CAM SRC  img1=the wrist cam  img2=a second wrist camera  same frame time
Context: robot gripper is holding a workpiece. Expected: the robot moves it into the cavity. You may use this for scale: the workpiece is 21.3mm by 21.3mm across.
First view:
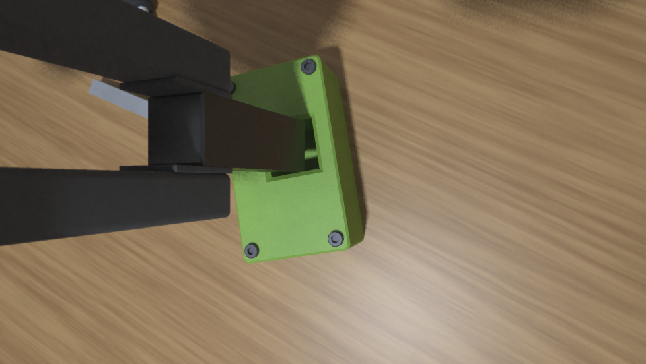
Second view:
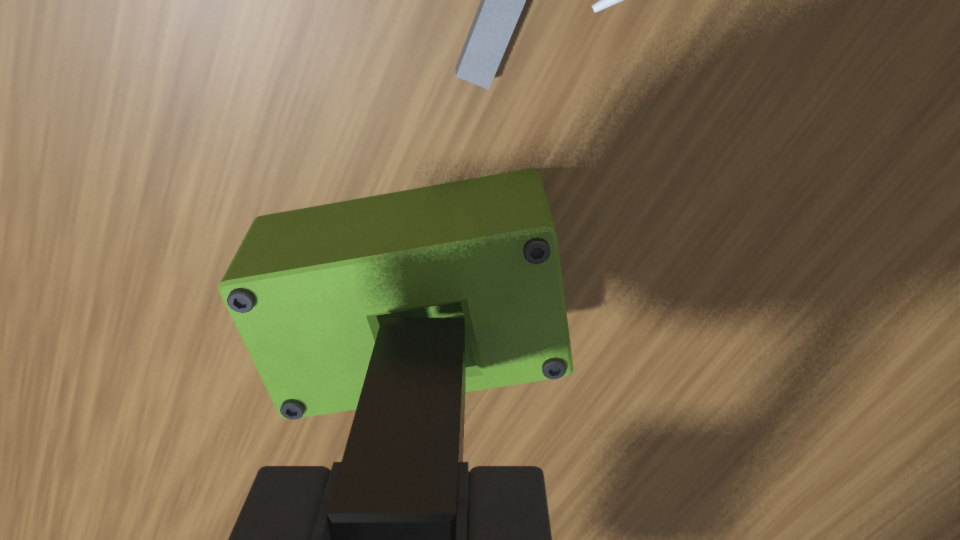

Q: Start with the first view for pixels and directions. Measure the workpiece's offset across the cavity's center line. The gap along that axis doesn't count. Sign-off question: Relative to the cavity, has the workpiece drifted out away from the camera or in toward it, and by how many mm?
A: Out away from the camera, 1.3 mm
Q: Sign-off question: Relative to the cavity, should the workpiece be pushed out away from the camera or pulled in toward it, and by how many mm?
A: In toward the camera, 1.3 mm
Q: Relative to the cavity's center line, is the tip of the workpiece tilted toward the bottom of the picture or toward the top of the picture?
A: up
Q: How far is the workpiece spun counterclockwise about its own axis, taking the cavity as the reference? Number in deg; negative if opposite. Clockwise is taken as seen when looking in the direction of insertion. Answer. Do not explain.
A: -10
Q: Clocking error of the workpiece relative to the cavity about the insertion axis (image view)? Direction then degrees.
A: CW 10 deg
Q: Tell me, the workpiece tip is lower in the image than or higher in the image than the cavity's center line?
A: lower
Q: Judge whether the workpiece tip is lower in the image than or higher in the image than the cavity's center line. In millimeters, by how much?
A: lower, 0.8 mm
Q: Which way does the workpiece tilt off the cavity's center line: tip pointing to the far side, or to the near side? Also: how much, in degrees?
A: near side, 7°
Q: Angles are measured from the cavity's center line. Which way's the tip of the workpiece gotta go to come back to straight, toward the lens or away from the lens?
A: Away
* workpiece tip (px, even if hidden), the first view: (283, 147)
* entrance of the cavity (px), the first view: (289, 147)
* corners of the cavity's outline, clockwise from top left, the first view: (262, 127), (310, 116), (318, 168), (269, 177)
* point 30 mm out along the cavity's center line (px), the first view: (262, 138)
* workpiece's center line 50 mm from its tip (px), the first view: (211, 136)
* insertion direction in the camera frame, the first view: [0.27, 0.04, 0.96]
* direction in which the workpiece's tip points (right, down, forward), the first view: [0.40, 0.00, 0.92]
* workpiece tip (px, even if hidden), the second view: (425, 350)
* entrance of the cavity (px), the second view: (427, 346)
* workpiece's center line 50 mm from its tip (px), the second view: (405, 489)
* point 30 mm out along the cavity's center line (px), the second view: (423, 429)
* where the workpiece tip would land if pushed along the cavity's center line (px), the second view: (425, 341)
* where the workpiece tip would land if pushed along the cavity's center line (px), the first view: (286, 148)
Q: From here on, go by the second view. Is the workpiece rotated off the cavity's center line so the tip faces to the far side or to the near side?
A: far side
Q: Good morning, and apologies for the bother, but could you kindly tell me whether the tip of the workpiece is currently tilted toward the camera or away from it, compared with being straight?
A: Away
